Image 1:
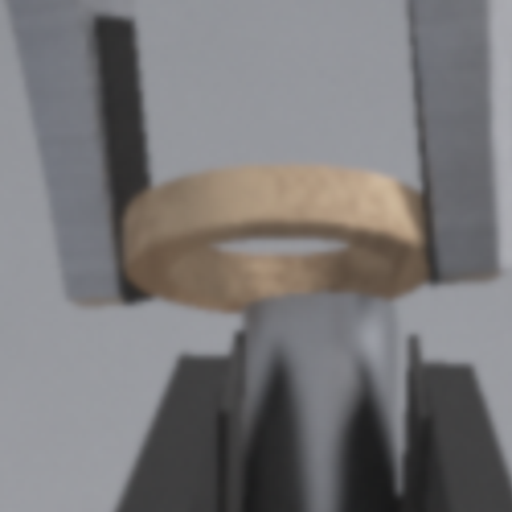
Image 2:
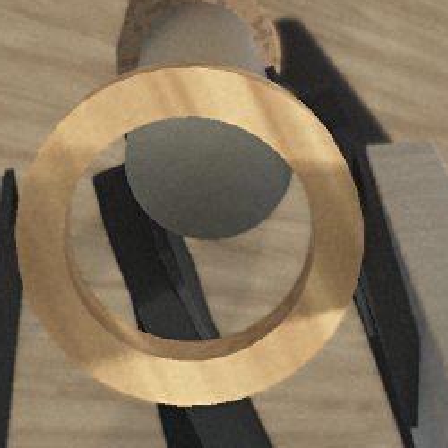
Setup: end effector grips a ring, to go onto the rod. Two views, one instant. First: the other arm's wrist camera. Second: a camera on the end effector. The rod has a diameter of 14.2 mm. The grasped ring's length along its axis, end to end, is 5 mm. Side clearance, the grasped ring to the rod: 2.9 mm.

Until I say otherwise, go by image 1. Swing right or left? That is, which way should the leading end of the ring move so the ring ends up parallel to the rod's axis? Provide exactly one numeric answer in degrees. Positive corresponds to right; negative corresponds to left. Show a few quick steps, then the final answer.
Leading end at (281, 274)
10 mm back along its center line: (280, 167)
If it were straight, that would be at (281, 165)
The difference has a component of 1.2 px left
At about 11.1 px/mm, that's 1.2 / 11.1 = 0.1 mm
Its rear end leans asin(0.1 / 10) = 1° that way, so its leading end points right
Answer: -1

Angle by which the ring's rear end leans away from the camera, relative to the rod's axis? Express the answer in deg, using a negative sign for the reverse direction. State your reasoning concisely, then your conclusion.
Leading end at (281, 274)
10 mm back along its center line: (280, 167)
If it were straight, that would be at (281, 165)
The difference has a component of 1.8 px farther from the camera
At about 3.45 px/mm, that's 1.8 / 3.45 = 0.5 mm
Its rear end leans asin(0.5 / 10) = 3° that way, so its leading end points closer to the camera
Answer: 3

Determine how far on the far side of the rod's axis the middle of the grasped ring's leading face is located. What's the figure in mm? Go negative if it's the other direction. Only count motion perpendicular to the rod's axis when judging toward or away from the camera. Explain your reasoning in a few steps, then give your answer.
Image 1: leading end at (281, 274), rod at (320, 310)
Image 2: leading end at (190, 226), rod at (209, 159)
Let g be the gap along the axis, d the offset away from image 1's camera, and s the offset to the right in image 1
s ≈ -3.5 mm
In image 1 it looks 3.2 mm out along the axis: 0.97 g - 0.22 d = 3.2
In image 2 it looks 5.4 mm out along the axis: 0.23 g - 0.94 d - 0.26 s = 5.4
Solving: g = 2.3 mm, d = -4.2 mm
Answer: -4.2
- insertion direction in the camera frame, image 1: [0.00, 0.99, -0.15]
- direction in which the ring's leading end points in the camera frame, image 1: [0.02, 0.98, -0.21]
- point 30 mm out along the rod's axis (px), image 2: (222, 269)
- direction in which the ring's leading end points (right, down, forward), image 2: [0.03, -0.23, 0.97]
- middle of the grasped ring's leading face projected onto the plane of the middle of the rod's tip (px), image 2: (189, 219)
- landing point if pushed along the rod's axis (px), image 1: (281, 299)

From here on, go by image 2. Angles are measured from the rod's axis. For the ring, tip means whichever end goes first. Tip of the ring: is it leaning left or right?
Right.

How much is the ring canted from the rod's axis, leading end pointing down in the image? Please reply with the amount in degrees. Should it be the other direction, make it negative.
3

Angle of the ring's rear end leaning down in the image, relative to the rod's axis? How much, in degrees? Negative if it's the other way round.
-3
